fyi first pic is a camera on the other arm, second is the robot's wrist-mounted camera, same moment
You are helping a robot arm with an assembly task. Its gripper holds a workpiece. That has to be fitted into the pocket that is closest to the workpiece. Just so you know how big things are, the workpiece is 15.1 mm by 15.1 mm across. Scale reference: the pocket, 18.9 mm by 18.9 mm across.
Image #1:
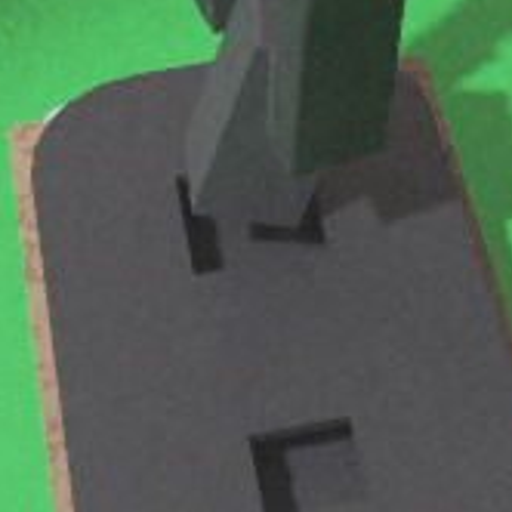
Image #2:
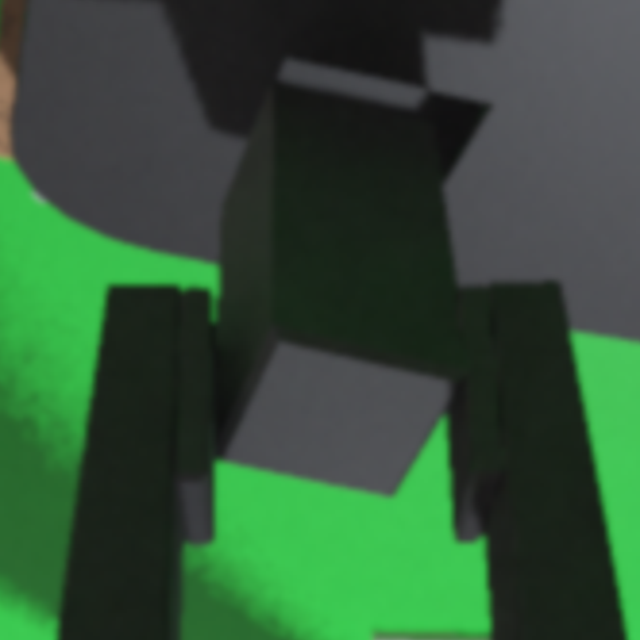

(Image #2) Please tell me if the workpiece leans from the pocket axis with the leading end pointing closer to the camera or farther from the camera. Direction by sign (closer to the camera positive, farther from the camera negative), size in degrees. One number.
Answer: -20.4

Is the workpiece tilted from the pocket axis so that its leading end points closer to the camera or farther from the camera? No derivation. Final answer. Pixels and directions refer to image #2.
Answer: farther

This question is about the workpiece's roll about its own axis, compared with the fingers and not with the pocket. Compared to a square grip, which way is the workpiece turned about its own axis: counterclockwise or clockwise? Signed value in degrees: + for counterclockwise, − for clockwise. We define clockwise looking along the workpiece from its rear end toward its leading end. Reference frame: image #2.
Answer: -18.7

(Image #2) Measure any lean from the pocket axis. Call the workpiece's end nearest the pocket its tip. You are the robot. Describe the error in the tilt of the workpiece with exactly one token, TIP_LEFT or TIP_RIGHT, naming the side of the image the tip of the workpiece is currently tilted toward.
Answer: TIP_LEFT

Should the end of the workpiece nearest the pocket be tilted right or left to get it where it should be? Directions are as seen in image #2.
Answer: right

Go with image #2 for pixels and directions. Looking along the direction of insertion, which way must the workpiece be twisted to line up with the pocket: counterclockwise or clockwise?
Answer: counterclockwise

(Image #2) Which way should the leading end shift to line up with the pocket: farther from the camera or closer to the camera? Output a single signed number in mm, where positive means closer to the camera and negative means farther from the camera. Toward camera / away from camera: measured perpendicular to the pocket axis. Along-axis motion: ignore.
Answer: 0
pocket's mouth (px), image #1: (250, 212)
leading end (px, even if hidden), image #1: (239, 185)
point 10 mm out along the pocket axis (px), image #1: (244, 164)
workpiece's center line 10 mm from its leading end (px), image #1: (259, 136)
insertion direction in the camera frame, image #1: [0.02, 0.67, 0.74]
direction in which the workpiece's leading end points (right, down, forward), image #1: [-0.33, 0.67, 0.66]
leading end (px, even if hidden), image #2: (325, 161)
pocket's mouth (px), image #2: (362, 139)
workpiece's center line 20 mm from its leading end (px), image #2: (332, 309)
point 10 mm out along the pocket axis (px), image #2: (354, 231)
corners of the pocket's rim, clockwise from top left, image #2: (285, 58), (494, 103), (430, 208), (242, 170)
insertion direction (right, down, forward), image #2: [0.10, -0.79, 0.61]
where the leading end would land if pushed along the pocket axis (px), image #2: (327, 137)
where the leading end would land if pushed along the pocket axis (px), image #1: (240, 198)

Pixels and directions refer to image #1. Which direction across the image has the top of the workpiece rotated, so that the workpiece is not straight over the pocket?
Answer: Right
